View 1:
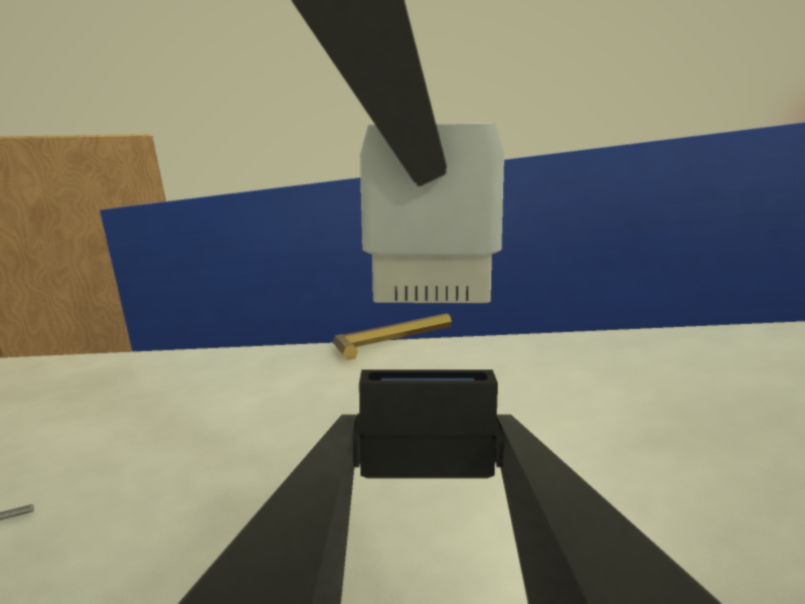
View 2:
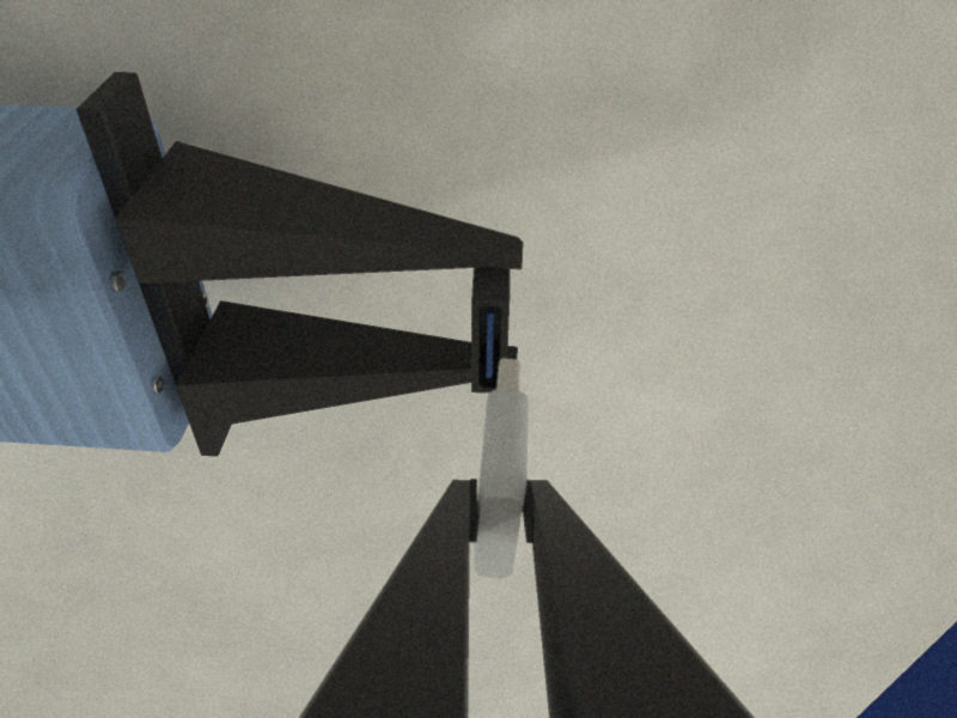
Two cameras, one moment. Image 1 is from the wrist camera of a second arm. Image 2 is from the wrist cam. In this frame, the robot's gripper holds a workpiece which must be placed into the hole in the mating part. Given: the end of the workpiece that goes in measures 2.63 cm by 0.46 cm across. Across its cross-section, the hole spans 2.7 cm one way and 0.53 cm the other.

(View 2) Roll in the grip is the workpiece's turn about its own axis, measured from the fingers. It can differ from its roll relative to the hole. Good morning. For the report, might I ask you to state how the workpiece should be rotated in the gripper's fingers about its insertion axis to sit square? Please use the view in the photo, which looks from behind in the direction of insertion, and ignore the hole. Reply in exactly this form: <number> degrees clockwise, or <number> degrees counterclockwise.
3 degrees counterclockwise
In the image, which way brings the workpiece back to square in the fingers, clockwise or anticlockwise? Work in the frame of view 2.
anticlockwise
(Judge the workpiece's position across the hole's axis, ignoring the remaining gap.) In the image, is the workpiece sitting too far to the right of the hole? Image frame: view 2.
Yes
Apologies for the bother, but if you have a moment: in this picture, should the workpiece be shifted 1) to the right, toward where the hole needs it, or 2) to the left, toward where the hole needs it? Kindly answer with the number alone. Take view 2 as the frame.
2
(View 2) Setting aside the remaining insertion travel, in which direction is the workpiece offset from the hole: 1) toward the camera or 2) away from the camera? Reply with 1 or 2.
2
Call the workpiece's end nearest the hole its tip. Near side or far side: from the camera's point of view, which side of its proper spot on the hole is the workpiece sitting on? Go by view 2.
Far side
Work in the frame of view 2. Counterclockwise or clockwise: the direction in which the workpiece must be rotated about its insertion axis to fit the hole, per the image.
counterclockwise
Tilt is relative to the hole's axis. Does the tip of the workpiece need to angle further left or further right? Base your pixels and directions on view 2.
Further left
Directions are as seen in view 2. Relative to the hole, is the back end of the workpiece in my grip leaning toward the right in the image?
No
